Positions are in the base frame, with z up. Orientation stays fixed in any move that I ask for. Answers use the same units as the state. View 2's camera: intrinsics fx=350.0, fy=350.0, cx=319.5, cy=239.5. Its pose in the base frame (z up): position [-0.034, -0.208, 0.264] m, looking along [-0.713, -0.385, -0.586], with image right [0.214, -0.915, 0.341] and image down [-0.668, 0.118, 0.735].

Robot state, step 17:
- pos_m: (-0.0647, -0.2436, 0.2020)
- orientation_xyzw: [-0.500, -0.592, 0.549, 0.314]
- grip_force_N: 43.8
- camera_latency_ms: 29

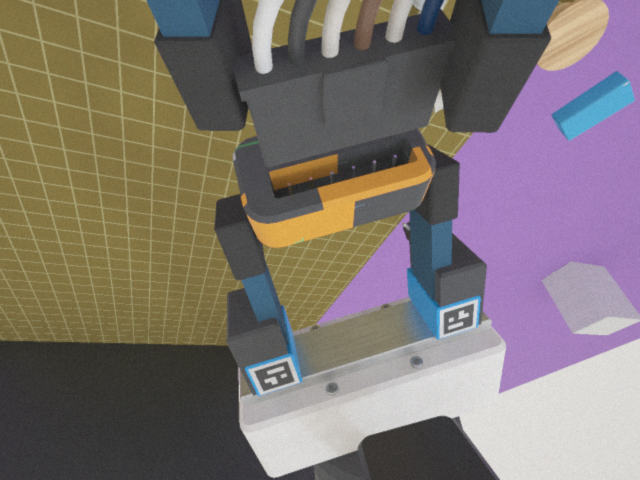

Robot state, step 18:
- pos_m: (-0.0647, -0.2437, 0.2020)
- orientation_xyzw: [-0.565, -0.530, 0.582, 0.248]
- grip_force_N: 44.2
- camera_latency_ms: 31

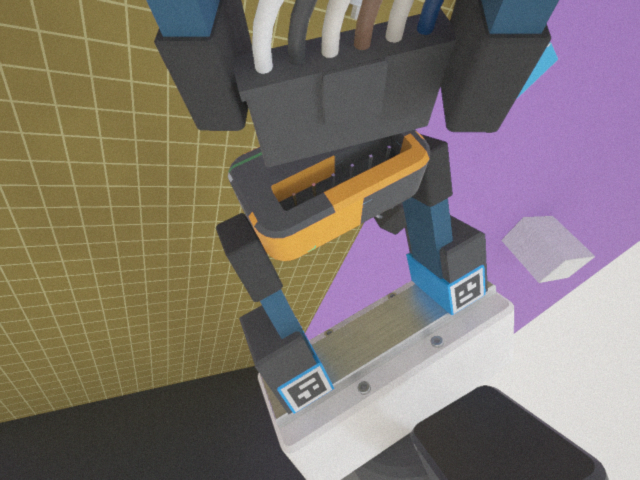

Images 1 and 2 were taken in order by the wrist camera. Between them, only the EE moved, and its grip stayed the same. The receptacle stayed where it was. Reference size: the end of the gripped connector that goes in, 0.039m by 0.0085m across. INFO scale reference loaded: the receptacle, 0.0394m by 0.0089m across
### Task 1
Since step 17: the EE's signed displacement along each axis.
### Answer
(0.0000, -0.0001, 0.0000)

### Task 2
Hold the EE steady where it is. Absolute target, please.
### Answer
(-0.0647, -0.2437, 0.2020)

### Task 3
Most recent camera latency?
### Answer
31 ms
